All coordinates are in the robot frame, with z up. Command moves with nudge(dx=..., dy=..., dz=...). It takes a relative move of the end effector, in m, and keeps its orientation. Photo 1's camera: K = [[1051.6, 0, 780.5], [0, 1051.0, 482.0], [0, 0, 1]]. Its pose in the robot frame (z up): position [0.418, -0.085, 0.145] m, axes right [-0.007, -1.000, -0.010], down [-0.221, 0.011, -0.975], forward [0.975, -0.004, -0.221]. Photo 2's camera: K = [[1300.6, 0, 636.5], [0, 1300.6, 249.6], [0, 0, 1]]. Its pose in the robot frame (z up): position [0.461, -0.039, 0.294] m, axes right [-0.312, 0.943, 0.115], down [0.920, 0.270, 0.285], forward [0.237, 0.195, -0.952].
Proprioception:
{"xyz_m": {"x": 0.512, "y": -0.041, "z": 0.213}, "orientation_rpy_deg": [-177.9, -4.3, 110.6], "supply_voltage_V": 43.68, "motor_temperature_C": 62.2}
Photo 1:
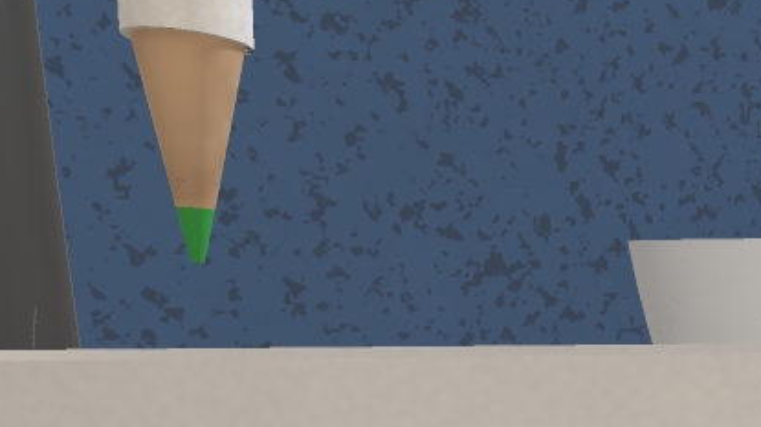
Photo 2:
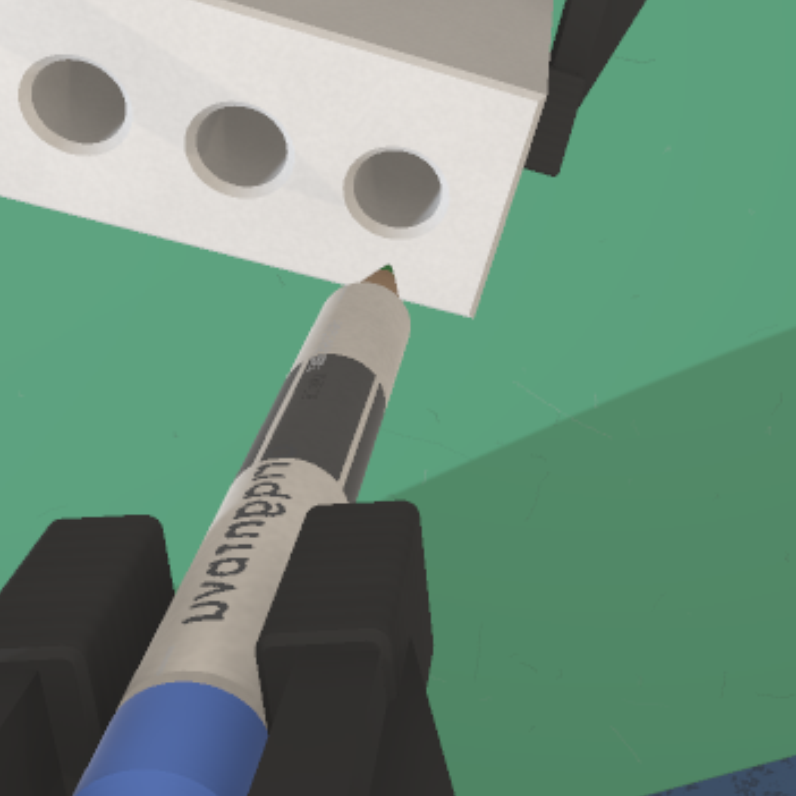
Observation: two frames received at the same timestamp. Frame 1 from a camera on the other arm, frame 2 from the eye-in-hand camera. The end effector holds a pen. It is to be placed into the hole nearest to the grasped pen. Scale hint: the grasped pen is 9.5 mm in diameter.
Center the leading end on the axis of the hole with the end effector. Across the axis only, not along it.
nudge(dx=-0.004, dy=-0.001, dz=0.001)
